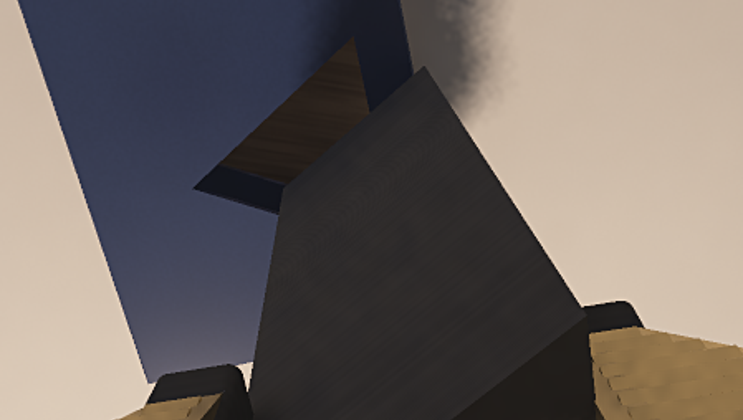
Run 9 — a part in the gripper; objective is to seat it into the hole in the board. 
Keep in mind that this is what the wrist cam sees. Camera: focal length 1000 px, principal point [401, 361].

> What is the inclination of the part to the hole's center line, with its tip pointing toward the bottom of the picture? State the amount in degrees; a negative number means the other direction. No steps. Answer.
0
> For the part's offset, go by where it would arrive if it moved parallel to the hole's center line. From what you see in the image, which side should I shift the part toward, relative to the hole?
The left
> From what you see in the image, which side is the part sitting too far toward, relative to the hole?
The right
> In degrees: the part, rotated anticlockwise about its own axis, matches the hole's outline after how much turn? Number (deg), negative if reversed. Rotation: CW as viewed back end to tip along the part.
1
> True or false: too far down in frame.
True
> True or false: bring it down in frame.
False
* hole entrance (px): [315, 162]
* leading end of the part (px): [387, 168]
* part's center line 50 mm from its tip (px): [405, 249]
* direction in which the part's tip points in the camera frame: [-0.07, -0.40, 0.91]
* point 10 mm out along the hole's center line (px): [314, 174]
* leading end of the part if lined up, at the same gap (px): [315, 164]
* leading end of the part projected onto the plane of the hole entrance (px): [386, 166]
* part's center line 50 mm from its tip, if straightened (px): [405, 249]
